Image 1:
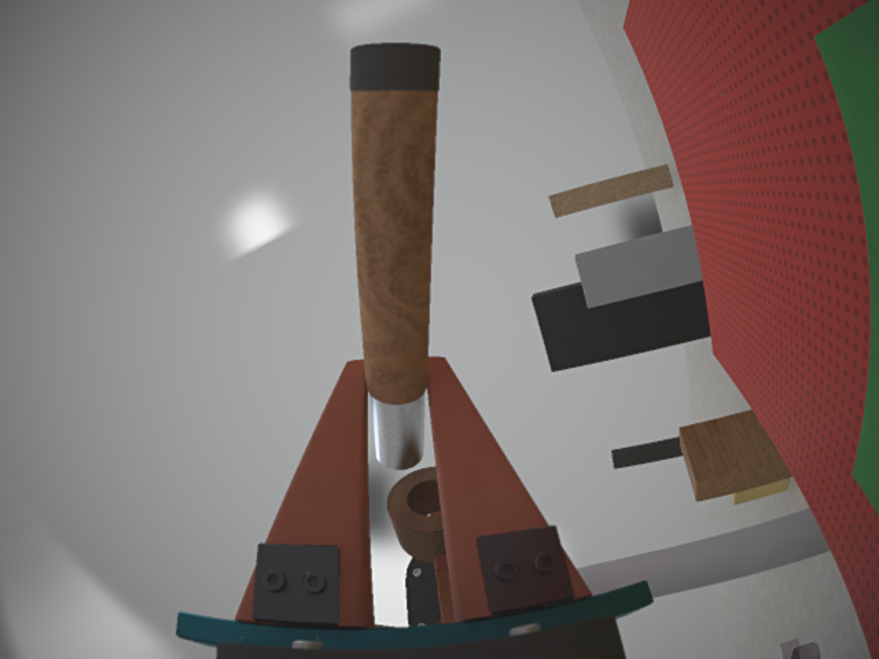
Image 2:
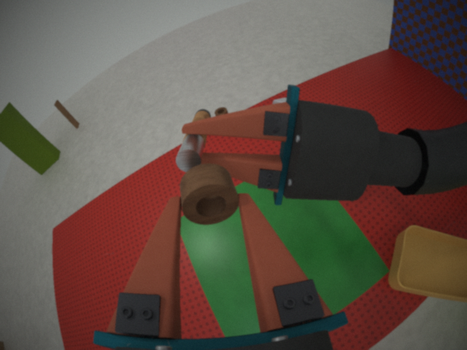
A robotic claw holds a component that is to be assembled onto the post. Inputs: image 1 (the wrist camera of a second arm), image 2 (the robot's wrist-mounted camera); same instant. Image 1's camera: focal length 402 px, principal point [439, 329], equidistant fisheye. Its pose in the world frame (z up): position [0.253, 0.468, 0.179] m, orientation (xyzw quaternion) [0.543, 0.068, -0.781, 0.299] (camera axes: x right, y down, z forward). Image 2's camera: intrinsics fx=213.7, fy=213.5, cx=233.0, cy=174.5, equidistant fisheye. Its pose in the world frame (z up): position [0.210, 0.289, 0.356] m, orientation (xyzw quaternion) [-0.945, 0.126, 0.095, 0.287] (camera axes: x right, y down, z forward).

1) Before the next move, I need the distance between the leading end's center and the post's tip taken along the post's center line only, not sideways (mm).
12.6
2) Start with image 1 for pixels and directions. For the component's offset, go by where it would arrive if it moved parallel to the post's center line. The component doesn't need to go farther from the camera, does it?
Yes, it does.
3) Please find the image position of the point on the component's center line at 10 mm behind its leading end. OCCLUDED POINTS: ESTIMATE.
[435, 514]
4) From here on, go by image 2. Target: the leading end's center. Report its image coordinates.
[206, 184]
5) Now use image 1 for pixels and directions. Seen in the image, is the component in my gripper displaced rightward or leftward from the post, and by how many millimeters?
Rightward, 11.0 mm
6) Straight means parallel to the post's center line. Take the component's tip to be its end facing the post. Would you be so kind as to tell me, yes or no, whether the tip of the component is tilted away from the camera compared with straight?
Yes
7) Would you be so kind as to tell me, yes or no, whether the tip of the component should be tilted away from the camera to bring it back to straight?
No
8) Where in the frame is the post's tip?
[399, 451]
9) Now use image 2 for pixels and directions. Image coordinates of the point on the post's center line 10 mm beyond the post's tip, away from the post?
[186, 168]
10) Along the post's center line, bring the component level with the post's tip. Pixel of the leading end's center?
[207, 174]
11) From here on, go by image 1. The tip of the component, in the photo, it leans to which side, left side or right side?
left
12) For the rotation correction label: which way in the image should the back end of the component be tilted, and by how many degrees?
Left, 10°
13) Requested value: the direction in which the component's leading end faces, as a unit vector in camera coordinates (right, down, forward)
[-0.14, -0.91, -0.40]
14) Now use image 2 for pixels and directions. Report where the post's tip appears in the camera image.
[188, 161]
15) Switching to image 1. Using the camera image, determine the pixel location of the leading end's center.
[431, 496]
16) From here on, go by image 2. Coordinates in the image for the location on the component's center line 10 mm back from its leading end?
[208, 195]
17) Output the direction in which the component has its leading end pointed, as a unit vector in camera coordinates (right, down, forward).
[-0.25, -0.62, 0.75]
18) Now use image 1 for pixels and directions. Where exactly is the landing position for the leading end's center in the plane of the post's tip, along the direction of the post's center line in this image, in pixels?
[432, 477]
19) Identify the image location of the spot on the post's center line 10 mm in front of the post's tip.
[400, 467]
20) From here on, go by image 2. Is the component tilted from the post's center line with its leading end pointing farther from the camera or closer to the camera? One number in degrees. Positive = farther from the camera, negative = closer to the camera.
-7
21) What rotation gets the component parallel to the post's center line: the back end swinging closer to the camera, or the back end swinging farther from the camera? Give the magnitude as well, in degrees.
7 degrees closer
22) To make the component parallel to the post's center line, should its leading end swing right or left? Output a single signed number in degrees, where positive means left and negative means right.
-13
